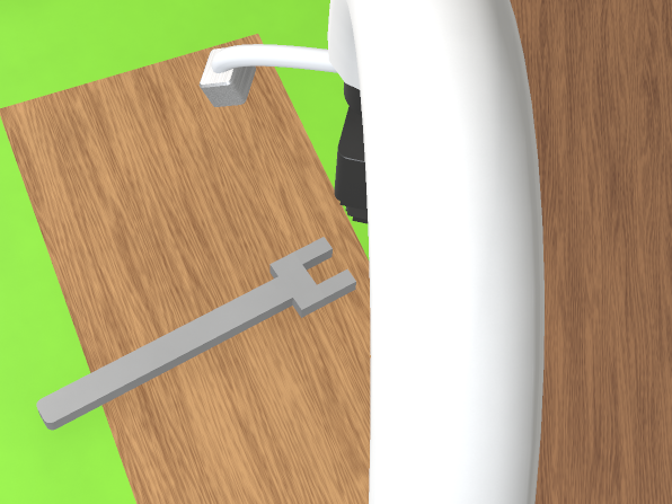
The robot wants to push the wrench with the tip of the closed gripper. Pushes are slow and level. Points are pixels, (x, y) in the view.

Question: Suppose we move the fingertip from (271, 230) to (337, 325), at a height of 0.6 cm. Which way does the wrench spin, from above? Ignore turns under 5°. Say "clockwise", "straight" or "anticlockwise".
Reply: clockwise
